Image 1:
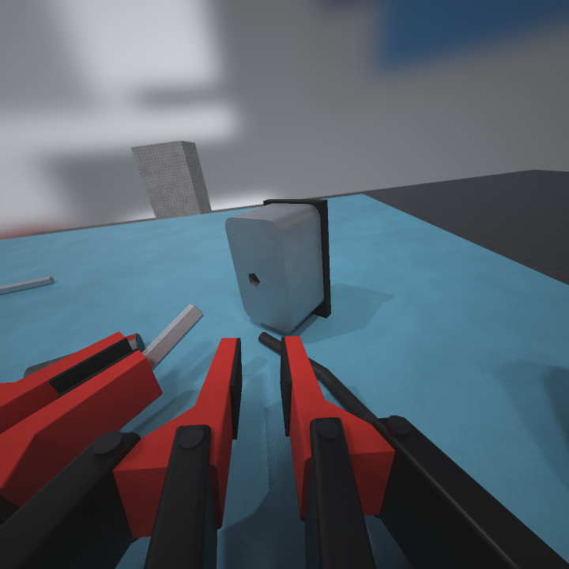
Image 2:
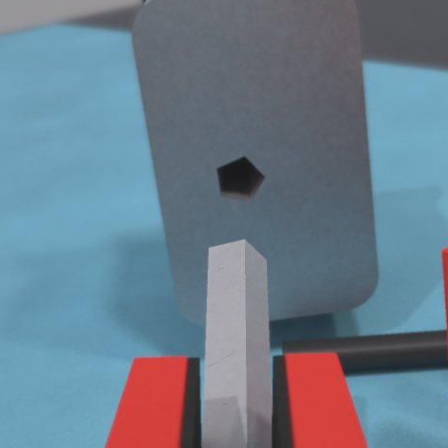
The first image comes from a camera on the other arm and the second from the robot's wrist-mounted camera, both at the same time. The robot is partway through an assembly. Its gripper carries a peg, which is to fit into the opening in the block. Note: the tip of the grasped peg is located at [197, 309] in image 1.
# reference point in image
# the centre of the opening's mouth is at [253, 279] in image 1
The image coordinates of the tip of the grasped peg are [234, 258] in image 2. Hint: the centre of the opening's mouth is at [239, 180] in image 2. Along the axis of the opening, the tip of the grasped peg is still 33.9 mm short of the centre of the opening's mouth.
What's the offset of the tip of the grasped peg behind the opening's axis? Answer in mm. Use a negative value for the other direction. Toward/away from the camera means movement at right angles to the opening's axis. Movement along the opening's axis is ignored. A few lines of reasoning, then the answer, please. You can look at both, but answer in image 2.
Image 2: tip at [234, 258], opening at [239, 180]
Image 1: tip at [197, 309], opening at [253, 279]
Let g be the gap along the axis, d the offset away from image 2's camera, and s the offset to the right in image 2
s ≈ -0.8 mm
In image 2 it looks 10.4 mm out along the axis: 0.35 g + 0.94 d + 0.01 s = 10.4
In image 1 it looks 27.3 mm out along the axis: 0.81 g + 0.37 d - 0.46 s = 27.3
Solving: g = 34.0 mm, d = -1.6 mm
Answer: -1.6

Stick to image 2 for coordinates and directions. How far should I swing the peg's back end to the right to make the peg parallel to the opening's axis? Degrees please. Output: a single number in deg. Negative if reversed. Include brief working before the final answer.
Tip at [234, 258]
20 mm back along its center line: [234, 384]
If it were straight, that would be at [234, 335]
The difference has a component of 0.8 px to the left
At about 8.79 px/mm, that's 0.8 / 8.79 = 0.1 mm
Its back end leans asin(0.1 / 20) = 0° that way
Answer: 0

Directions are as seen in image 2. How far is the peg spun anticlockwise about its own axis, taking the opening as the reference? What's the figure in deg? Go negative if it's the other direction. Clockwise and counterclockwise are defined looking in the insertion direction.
-7

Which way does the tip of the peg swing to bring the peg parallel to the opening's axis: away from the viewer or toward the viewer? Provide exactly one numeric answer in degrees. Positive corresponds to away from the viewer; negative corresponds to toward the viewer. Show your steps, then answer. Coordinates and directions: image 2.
If it were straight, the peg would be seen about 25° from end-on
It's seen about 47° from end-on
Its back end leans 47 - 25 = 22° away from the viewer, so its tip points toward the viewer
Answer: 22

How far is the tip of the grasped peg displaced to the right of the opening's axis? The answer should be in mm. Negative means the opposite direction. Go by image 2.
-0.8

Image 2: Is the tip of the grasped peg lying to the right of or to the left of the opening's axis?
Left
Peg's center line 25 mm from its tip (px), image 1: [152, 357]
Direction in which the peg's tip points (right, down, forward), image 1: [0.57, -0.71, 0.42]
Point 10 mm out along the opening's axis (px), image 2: [240, 201]
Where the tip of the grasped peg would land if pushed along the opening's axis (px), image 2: [234, 172]
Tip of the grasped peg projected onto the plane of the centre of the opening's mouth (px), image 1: [252, 277]
